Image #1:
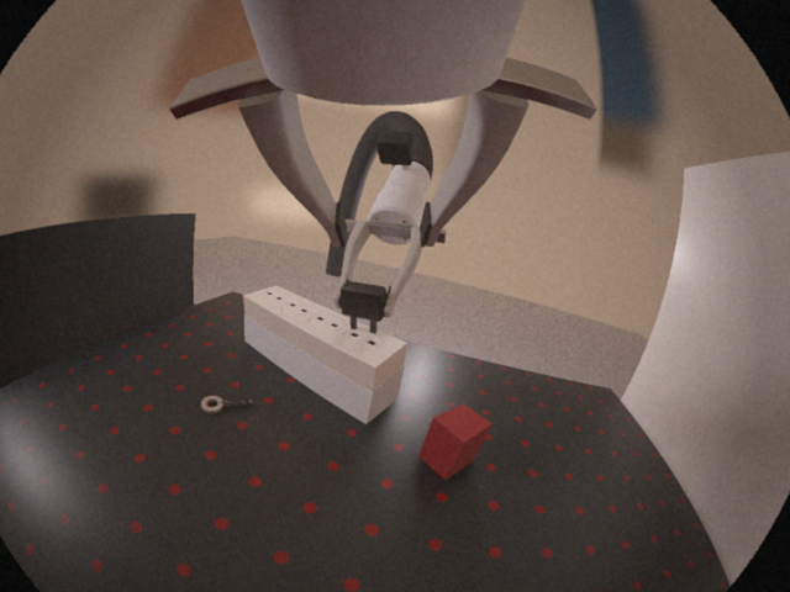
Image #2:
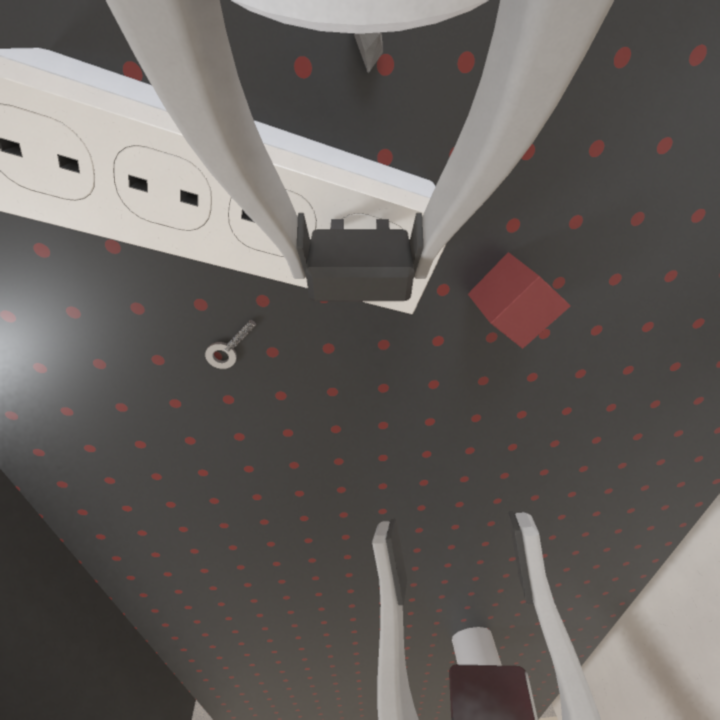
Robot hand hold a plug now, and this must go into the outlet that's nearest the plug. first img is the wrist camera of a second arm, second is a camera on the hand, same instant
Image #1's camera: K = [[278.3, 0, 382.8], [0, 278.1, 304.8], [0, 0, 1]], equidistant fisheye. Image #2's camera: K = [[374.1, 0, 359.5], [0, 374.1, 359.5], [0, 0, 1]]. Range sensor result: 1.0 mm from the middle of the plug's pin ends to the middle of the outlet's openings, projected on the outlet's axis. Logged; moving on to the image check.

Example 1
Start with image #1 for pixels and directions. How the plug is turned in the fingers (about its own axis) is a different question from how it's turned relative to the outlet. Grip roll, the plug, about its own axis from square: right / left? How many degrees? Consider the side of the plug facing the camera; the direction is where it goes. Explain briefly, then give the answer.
Across its tip, its midline runs from (351, 327) to (376, 333)
Square in the fingers, that would run from (351, 327) to (376, 333)
So it's rolled about 0°
So: 0 degrees

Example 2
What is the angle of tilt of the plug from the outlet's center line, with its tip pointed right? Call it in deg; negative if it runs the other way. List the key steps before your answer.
Tip at (363, 330)
50 mm back along its center line: (363, 288)
If it were straight, that would be at (367, 286)
The difference has a component of 4.3 px left
At about 1.03 px/mm, that's 4.3 / 1.03 = 4.2 mm
Its tail end leans asin(4.2 / 50) = 5° that way, so its tip points right
So: 5

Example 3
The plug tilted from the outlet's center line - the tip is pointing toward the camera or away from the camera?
Away

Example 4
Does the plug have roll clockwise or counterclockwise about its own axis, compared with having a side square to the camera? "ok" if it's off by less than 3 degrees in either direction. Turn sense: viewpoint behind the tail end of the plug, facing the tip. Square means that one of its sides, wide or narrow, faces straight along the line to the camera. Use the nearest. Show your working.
Across its tip, its midline runs from (351, 327) to (376, 333)
Square to the camera, that would run from (350, 330) to (376, 330)
So it's rolled about 20° clockwise
So: Clockwise

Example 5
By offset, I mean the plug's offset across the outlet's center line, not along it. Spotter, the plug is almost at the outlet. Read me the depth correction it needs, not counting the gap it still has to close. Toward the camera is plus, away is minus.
+15.4 mm

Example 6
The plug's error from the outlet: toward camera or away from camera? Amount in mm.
Away from camera, 15.4 mm.

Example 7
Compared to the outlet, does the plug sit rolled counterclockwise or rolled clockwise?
Counterclockwise

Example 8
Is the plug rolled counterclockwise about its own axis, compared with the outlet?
Yes
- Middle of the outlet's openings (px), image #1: (362, 338)
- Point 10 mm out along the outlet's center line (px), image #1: (363, 330)
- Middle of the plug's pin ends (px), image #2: (360, 222)
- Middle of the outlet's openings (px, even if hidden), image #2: (369, 249)
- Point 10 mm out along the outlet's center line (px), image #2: (370, 257)
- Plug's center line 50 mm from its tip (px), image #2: (360, 284)
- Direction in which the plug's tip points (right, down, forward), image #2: [0.00, -0.75, 0.66]
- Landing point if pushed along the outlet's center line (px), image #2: (359, 221)
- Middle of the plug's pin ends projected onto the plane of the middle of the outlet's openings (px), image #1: (363, 331)

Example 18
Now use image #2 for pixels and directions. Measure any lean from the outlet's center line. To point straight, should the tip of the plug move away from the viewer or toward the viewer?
away

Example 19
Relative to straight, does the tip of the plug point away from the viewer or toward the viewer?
toward
